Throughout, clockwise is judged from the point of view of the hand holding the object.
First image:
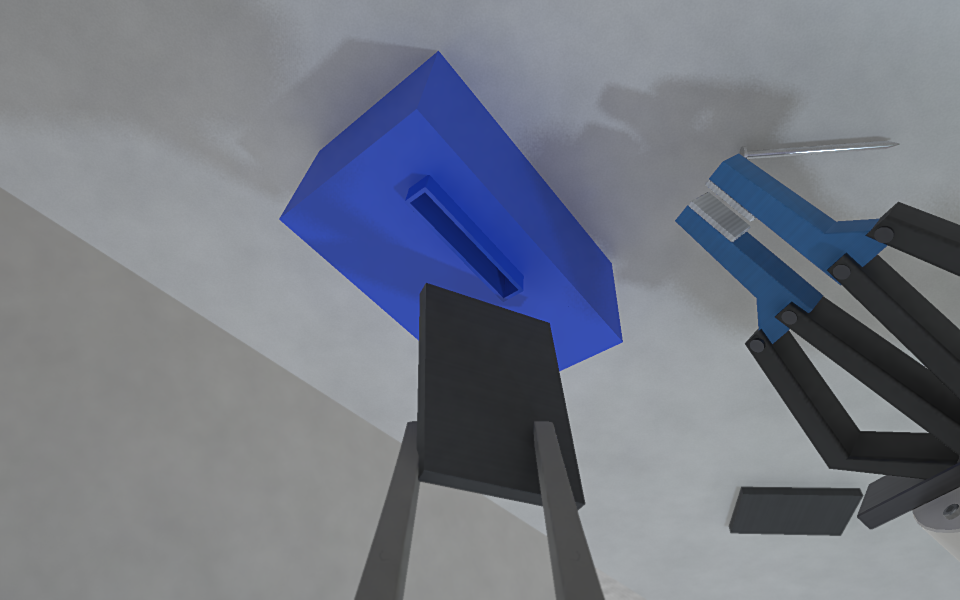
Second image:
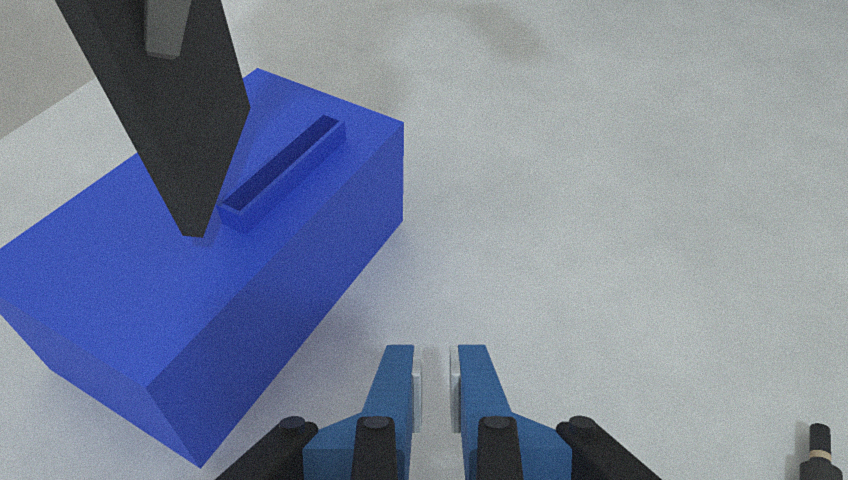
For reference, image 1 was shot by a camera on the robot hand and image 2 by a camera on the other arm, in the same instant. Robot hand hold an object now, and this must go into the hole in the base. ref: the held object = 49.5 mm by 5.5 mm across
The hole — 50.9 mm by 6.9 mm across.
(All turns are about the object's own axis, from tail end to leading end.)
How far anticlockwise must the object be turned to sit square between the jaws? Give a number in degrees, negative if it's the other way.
27
